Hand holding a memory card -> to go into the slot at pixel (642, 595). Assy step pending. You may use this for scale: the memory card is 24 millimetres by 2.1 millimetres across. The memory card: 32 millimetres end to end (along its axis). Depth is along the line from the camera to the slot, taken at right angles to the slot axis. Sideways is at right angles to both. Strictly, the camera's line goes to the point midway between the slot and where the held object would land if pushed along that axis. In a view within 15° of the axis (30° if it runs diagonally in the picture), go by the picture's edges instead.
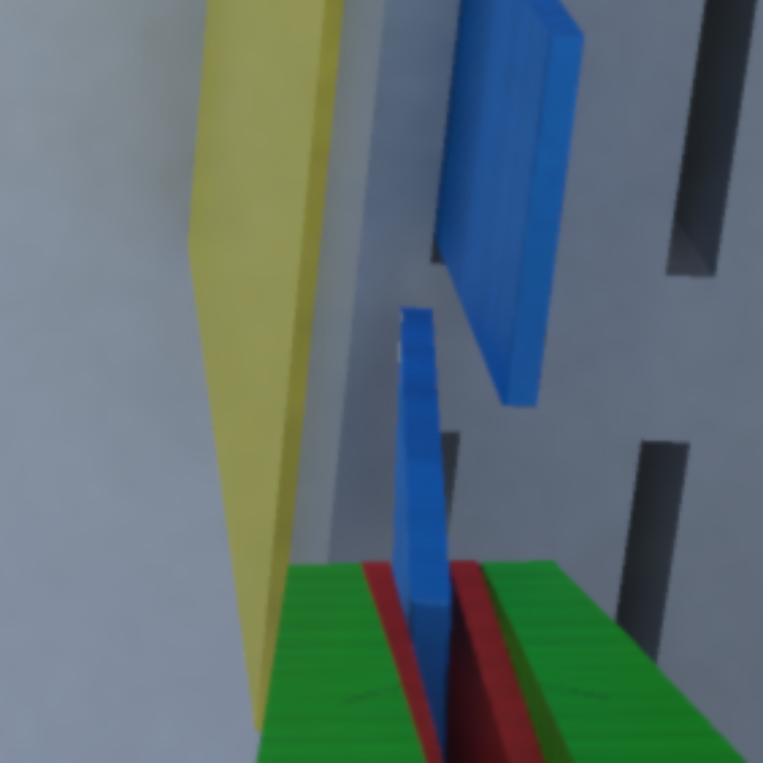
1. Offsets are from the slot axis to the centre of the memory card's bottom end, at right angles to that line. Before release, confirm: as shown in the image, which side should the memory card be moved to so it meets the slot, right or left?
Right
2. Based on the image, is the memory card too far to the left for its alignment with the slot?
Yes
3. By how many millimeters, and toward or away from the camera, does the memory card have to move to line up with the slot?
20.1 mm away from the camera.
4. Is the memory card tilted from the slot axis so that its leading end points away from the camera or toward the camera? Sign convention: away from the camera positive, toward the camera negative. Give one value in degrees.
4.7
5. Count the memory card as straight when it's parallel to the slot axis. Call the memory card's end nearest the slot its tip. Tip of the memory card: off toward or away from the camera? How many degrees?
Away, 4.7°
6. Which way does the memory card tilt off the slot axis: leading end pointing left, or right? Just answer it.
right
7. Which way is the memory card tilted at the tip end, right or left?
Right
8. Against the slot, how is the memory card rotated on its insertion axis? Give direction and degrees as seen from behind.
Anticlockwise 3.8°
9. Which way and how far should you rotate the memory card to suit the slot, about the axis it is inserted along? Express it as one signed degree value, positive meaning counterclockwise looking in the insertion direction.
-3.8°
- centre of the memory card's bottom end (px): (411, 466)
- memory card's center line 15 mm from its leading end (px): (415, 602)
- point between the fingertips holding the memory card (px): (412, 691)
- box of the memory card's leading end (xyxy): [390, 305, 432, 621]
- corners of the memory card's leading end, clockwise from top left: (400, 305), (432, 307), (420, 621), (390, 619)
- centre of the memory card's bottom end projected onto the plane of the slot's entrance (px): (398, 423)
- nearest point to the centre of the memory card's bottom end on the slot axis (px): (664, 643)
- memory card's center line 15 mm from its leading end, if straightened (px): (454, 609)
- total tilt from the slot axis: 9.1°
